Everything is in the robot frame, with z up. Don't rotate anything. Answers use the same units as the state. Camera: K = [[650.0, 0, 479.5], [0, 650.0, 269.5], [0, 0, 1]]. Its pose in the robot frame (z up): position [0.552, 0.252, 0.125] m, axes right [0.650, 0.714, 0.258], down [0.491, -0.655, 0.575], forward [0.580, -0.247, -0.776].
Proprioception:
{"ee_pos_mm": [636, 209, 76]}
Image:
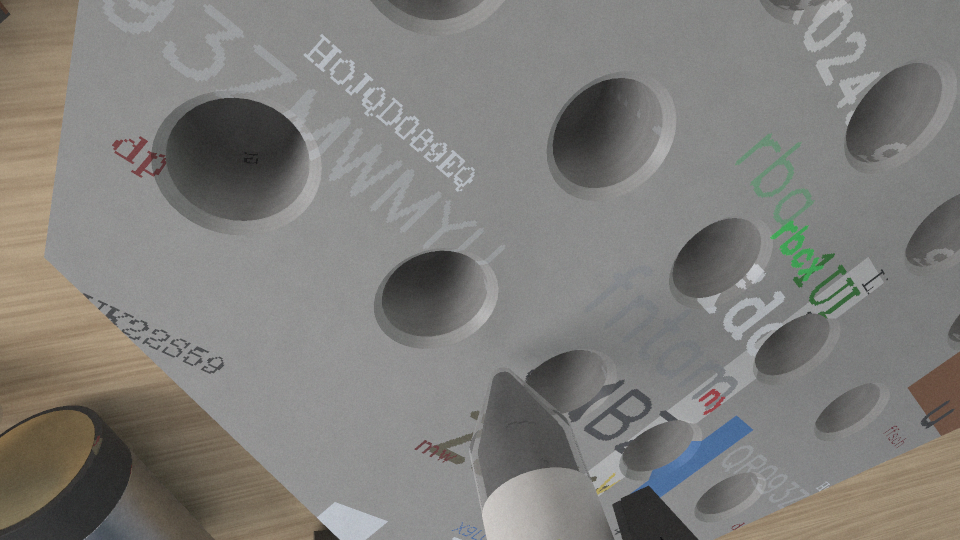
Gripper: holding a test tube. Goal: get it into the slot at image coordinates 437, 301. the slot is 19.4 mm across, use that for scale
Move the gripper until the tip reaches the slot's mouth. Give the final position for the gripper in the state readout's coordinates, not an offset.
[617, 212, 71]
